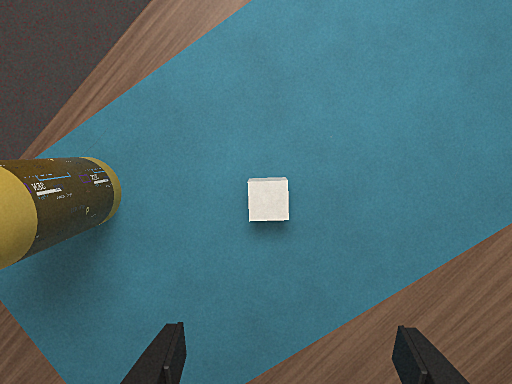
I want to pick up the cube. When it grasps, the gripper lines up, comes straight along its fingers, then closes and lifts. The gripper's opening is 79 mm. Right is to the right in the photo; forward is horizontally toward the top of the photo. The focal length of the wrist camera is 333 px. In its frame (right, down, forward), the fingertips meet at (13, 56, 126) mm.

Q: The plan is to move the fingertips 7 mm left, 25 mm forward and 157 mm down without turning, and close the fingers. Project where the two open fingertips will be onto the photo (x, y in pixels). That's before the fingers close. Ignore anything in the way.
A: (220, 205) and (314, 206)

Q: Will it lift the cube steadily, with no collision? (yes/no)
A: yes

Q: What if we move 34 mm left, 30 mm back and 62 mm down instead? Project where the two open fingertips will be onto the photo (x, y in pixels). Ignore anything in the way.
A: (154, 326) and (290, 328)

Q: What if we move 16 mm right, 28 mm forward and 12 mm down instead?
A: (228, 256) and (425, 258)

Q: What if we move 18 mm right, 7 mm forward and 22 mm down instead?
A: (237, 295) and (418, 298)

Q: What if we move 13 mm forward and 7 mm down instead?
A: (188, 296) and (388, 299)
